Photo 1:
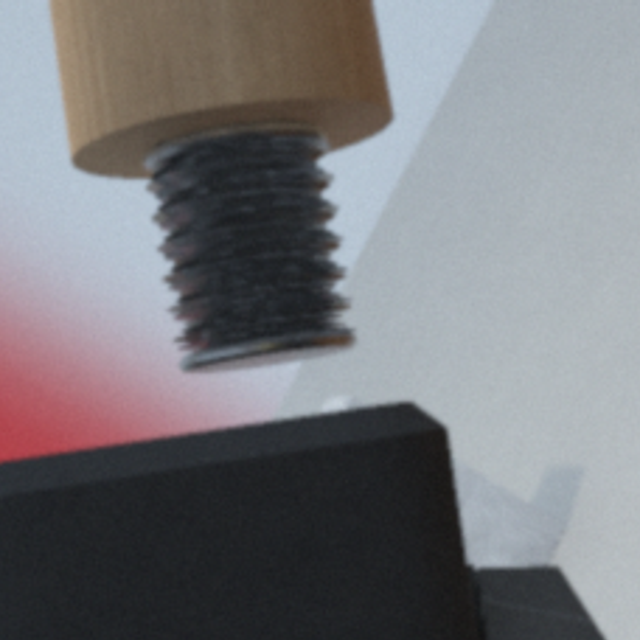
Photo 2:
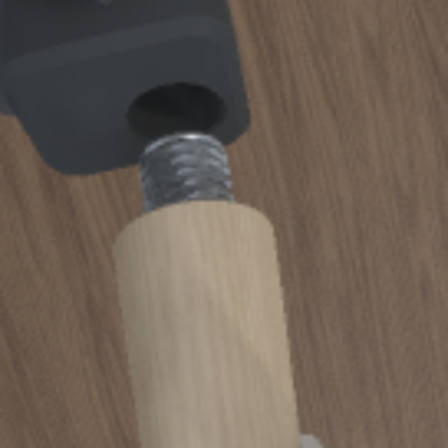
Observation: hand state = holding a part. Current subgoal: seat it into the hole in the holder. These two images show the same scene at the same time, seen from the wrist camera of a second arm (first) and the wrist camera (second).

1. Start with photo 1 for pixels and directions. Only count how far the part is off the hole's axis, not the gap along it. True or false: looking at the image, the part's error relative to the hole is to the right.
True
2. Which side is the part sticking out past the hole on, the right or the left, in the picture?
right
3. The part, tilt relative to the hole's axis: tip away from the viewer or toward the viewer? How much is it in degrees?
0°
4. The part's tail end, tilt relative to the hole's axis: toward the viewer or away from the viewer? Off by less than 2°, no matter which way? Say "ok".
ok
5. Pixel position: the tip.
[269, 360]
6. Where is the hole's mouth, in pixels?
[223, 435]
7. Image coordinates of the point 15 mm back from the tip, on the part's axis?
[240, 180]
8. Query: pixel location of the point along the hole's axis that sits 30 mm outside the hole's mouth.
[162, 72]
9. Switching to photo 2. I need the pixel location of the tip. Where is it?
[182, 156]
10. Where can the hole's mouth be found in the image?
[175, 115]
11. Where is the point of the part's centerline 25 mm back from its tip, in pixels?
[198, 279]
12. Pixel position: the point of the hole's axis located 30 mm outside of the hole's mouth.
[195, 262]
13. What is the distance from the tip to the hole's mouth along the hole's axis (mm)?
6
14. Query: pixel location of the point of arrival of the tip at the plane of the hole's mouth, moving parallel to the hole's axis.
[178, 131]
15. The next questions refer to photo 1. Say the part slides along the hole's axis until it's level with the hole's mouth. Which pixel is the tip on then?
[280, 427]
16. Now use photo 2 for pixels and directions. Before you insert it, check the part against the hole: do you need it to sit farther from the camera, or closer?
Closer
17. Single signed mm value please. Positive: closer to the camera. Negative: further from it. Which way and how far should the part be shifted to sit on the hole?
5
